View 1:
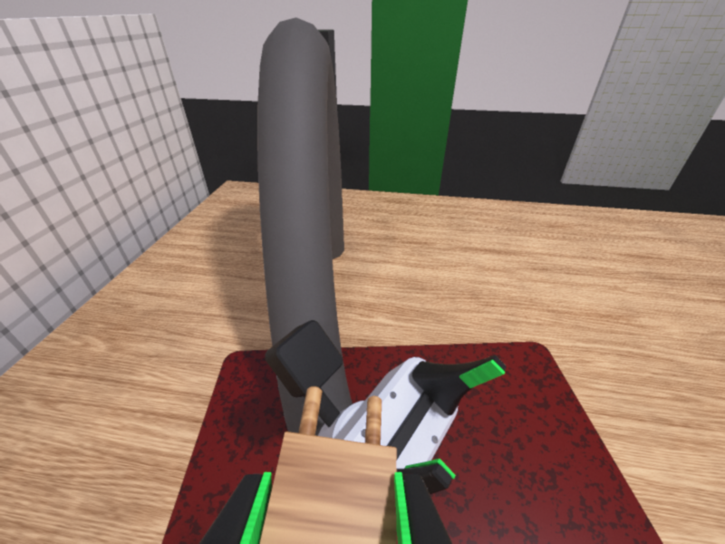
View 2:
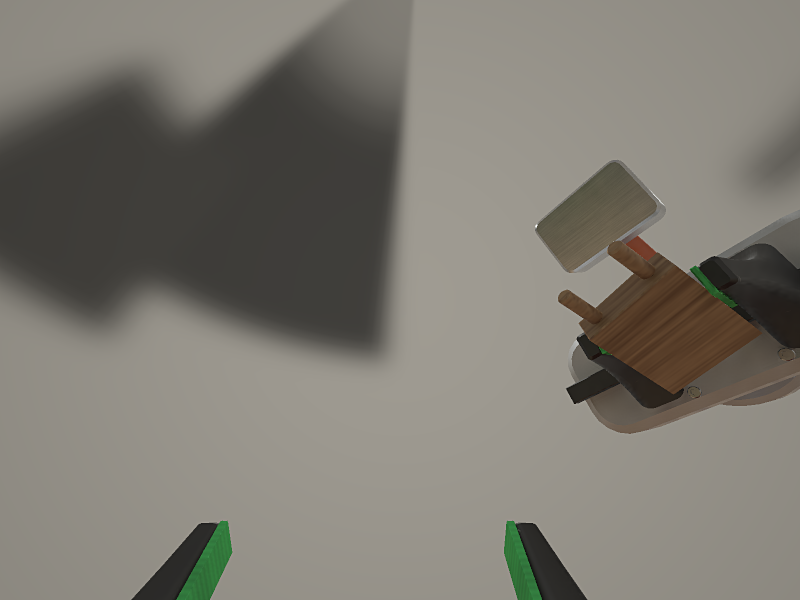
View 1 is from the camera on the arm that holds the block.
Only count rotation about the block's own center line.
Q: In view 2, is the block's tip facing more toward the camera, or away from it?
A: toward
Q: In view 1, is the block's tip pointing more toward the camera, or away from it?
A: away
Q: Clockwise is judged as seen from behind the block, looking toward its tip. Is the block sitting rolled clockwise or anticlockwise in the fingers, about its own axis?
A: clockwise
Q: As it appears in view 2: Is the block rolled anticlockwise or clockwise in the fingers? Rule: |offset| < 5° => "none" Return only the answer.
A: anticlockwise
